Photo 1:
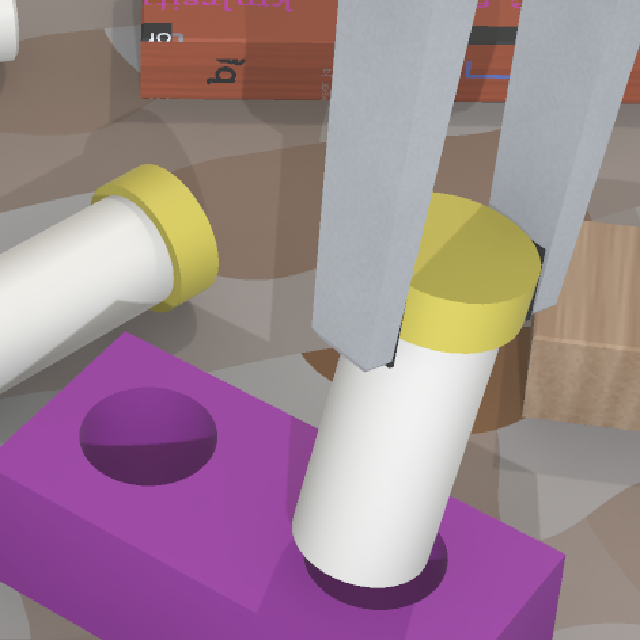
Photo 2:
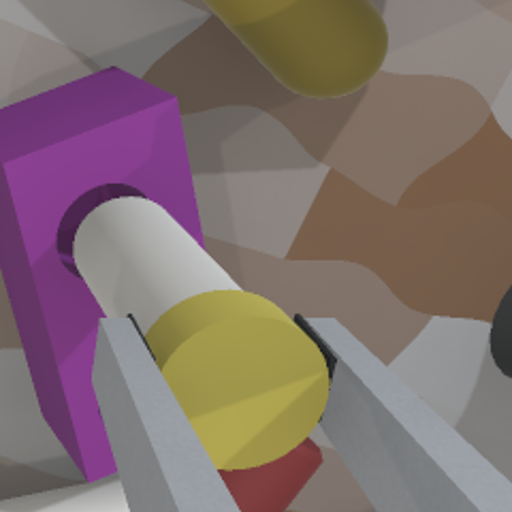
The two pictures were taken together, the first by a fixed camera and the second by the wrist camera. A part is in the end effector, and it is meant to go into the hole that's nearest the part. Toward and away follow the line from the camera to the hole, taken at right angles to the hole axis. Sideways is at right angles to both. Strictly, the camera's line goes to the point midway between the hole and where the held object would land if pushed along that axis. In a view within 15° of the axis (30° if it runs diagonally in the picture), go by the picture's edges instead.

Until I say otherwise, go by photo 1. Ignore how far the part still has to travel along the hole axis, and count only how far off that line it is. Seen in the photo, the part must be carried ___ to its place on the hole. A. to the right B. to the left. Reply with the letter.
A

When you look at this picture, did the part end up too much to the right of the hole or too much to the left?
left

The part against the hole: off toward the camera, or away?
toward the camera

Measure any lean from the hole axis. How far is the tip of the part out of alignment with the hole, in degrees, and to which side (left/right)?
9 degrees, left

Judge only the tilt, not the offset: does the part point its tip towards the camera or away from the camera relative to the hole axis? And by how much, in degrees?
Towards, 6°

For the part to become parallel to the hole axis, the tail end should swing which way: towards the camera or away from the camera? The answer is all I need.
Towards
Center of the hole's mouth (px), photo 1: [375, 554]
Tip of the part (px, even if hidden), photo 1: [359, 542]
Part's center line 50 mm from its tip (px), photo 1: [427, 322]
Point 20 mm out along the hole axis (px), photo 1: [382, 476]
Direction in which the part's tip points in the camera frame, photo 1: [-0.18, 0.79, 0.58]
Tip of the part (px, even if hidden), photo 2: [124, 244]
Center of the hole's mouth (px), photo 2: [106, 233]
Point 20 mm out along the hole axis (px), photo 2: [148, 269]
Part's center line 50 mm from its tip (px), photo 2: [205, 348]
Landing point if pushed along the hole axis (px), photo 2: [116, 237]
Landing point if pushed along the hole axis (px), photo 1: [358, 556]

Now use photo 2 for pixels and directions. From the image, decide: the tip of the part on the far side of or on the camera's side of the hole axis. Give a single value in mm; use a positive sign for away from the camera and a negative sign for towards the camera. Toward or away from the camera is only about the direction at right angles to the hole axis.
3

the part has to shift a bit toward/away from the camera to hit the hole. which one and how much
toward, 3 mm
